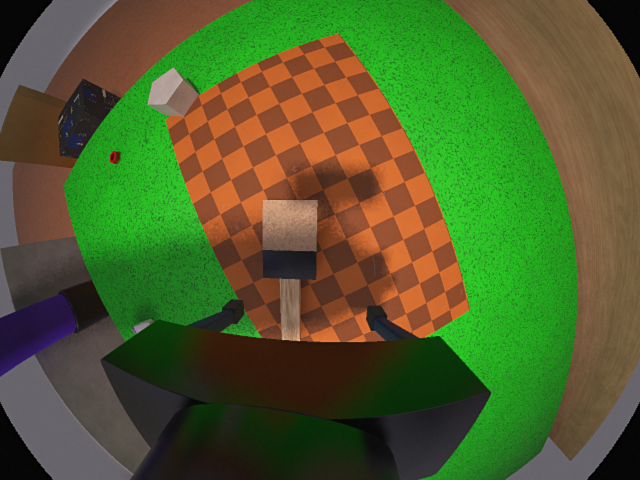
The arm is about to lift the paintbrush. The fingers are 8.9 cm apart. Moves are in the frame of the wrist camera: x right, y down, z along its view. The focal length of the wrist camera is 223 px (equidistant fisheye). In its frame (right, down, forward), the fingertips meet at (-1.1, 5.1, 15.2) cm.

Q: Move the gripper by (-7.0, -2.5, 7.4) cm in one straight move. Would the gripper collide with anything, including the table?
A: Yes.

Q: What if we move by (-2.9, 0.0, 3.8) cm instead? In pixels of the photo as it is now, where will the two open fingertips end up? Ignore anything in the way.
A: (228, 293) and (325, 300)

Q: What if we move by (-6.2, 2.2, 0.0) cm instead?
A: (180, 325) and (281, 341)

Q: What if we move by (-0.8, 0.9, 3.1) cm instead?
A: (247, 306) and (350, 312)

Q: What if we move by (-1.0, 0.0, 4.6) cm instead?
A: (250, 293) and (345, 297)

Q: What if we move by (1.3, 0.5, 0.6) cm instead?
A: (263, 312) and (381, 316)

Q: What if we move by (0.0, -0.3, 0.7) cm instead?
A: (246, 301) and (364, 306)

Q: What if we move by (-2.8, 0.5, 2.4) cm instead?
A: (223, 302) and (326, 310)
